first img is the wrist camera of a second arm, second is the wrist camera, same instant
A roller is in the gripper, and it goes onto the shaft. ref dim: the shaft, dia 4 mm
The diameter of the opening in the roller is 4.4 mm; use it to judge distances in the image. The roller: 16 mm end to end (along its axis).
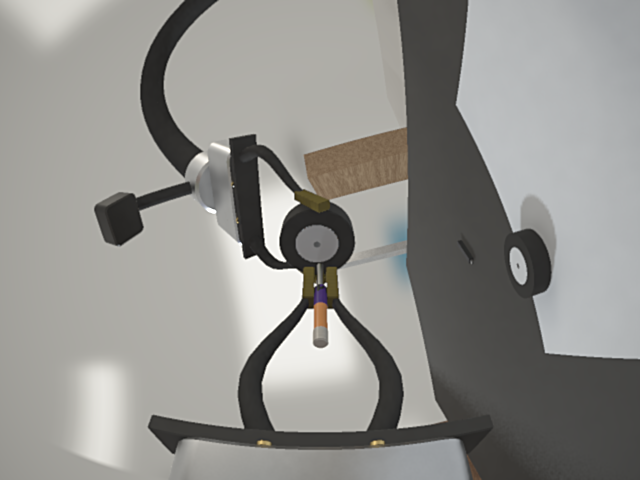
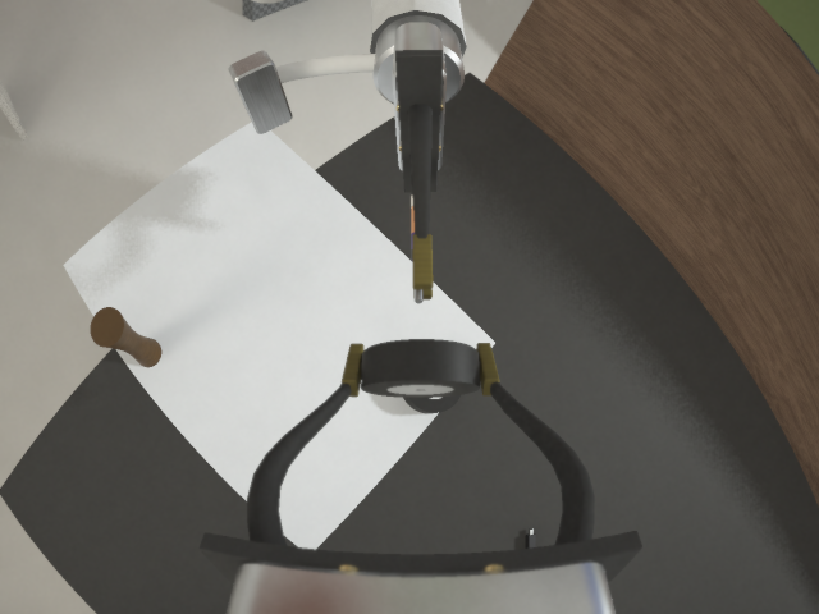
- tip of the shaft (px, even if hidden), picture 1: (320, 265)
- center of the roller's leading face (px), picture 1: (316, 244)
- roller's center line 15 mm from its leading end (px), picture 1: (317, 233)
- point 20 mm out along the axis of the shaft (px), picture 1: (320, 247)
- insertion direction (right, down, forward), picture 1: [0.00, 0.50, -0.87]
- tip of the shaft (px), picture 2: (418, 302)
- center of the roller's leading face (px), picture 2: (420, 354)
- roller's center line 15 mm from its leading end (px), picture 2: (420, 388)
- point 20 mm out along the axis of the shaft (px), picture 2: (418, 345)
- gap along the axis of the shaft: 24.5 mm
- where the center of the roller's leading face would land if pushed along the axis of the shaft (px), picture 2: (419, 300)
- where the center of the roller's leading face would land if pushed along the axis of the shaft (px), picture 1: (316, 266)
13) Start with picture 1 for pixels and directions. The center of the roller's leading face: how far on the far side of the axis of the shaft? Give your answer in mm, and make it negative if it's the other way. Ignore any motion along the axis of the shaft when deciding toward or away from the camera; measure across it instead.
0.6
